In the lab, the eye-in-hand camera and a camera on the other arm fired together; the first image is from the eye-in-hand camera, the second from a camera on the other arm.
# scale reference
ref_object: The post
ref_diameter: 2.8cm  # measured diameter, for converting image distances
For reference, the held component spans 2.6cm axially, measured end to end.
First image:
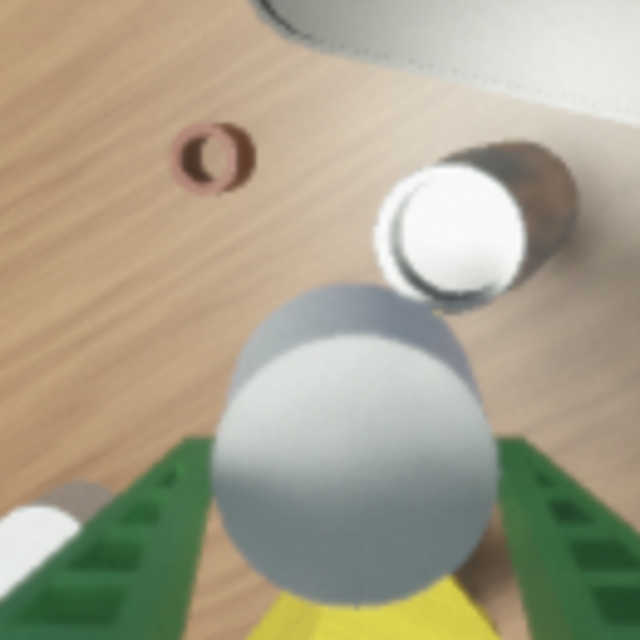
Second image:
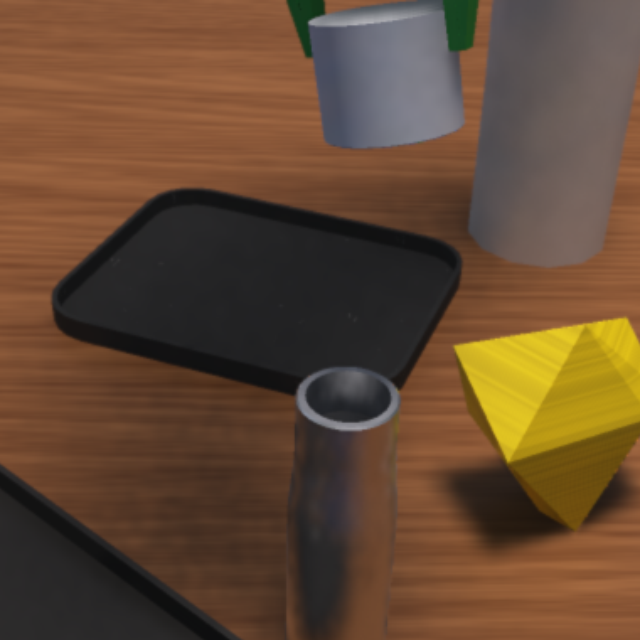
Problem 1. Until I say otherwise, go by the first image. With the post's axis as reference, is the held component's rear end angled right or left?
right
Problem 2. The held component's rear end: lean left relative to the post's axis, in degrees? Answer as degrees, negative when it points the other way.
-14
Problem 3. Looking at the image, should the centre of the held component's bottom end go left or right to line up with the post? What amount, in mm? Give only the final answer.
1 mm right
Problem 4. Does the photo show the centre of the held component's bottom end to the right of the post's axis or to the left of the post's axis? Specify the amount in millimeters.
1 mm left
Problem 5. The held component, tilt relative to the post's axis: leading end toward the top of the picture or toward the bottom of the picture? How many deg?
6 degrees up
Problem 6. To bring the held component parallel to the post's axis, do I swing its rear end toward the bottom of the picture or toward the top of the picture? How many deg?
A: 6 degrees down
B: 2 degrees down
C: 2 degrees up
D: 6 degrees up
D
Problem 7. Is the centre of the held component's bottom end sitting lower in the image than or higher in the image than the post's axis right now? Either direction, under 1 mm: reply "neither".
lower
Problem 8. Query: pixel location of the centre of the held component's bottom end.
(353,401)
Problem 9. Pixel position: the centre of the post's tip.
(448,239)
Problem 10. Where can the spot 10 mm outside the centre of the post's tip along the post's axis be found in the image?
(438,245)
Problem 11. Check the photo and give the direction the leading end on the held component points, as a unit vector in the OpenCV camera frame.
[0.00, -0.18, 0.98]
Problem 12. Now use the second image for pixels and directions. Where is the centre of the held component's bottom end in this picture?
(394,131)
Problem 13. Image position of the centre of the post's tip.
(348,396)
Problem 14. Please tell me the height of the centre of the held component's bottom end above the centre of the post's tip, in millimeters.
68
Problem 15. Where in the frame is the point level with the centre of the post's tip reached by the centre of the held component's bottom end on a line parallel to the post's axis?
(377,368)
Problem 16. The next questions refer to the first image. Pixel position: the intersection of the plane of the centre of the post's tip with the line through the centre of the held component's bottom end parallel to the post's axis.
(443,322)
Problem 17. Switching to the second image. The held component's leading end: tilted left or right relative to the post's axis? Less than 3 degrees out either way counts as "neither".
right
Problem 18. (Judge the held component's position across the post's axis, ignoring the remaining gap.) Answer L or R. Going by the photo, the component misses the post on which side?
R
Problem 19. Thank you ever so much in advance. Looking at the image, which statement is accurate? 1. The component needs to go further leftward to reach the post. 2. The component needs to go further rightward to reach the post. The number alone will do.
1
